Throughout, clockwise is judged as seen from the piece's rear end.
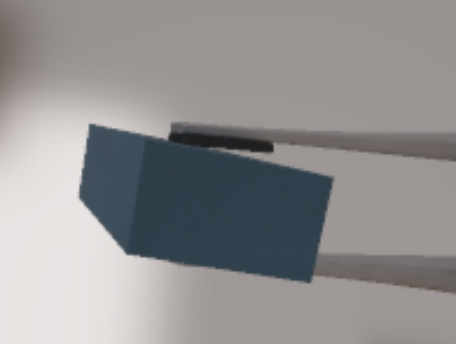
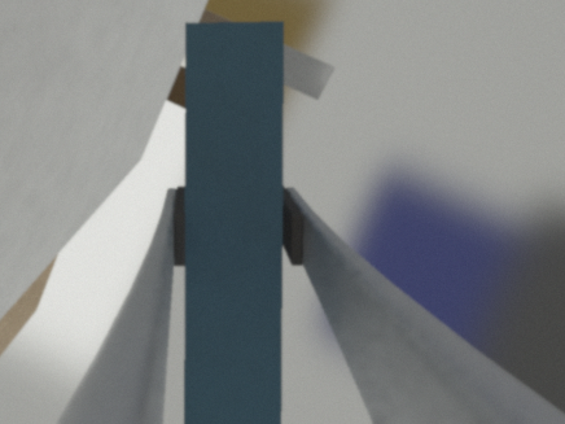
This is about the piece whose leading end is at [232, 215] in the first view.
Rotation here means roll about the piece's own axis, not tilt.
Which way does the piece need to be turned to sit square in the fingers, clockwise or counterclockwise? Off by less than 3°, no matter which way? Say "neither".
clockwise
